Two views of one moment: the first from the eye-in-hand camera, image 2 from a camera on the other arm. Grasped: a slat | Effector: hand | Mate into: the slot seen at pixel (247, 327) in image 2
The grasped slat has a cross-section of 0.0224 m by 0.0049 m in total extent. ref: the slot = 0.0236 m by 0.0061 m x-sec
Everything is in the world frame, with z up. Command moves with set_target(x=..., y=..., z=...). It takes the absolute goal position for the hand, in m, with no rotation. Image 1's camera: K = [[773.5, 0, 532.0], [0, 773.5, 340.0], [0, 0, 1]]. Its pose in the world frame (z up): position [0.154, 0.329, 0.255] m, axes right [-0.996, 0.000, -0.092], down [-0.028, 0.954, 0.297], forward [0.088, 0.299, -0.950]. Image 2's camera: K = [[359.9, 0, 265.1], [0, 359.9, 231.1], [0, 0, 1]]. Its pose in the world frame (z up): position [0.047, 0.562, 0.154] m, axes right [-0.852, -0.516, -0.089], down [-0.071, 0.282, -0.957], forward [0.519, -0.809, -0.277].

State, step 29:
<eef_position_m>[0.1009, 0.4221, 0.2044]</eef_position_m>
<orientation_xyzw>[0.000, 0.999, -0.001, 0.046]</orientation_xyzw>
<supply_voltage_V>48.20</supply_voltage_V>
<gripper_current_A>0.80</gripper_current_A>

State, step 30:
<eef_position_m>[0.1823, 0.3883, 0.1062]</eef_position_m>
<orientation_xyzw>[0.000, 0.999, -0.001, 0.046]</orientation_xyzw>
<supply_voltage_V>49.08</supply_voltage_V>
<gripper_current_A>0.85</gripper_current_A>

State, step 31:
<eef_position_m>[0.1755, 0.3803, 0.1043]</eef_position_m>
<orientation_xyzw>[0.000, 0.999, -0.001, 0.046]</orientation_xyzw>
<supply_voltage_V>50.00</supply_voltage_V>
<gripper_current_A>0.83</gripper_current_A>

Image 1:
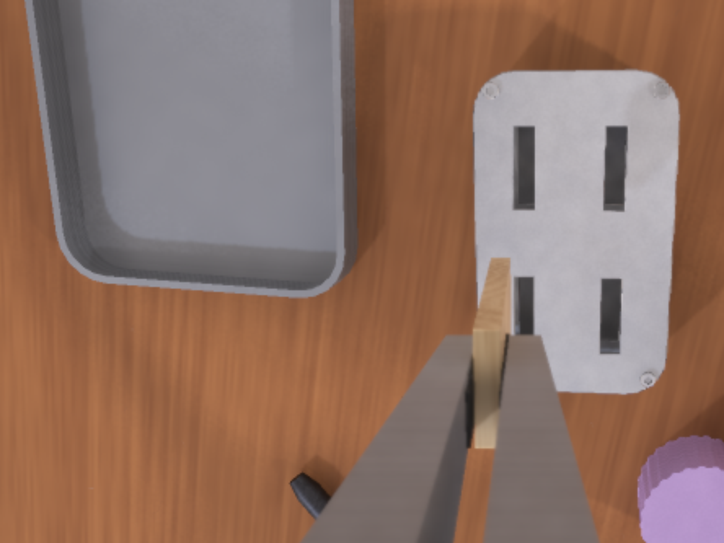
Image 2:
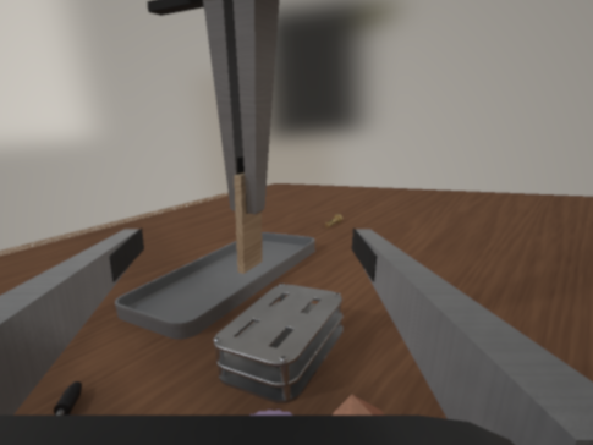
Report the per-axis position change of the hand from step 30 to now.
[-0.0068, -0.0080, -0.0019]
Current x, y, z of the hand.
[0.1755, 0.3803, 0.1043]
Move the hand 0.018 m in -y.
set_target(x=0.1755, y=0.3623, z=0.1043)
